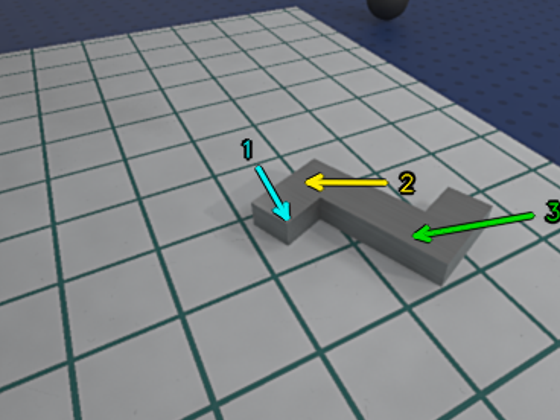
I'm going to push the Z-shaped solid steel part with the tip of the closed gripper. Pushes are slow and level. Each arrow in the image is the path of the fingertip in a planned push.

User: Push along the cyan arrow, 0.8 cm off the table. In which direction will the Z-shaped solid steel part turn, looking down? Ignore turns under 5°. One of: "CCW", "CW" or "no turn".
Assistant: CCW
